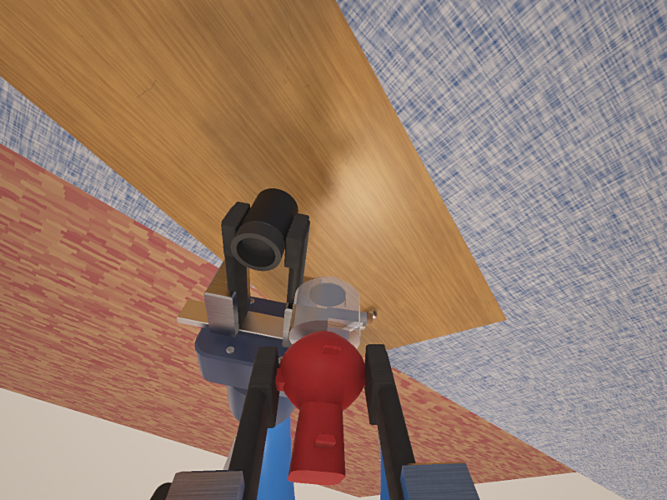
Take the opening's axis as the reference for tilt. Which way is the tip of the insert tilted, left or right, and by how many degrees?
Left, 6 degrees
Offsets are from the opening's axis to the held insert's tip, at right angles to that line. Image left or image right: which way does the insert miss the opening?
Image right
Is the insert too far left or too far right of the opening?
right
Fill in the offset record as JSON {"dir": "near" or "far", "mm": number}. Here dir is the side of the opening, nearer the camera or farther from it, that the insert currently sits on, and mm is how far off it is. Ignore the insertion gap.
{"dir": "far", "mm": 6.9}
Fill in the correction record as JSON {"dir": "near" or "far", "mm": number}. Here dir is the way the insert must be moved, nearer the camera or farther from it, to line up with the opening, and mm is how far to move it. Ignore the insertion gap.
{"dir": "near", "mm": 6.9}
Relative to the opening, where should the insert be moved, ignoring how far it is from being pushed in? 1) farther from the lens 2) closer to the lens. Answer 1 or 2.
2
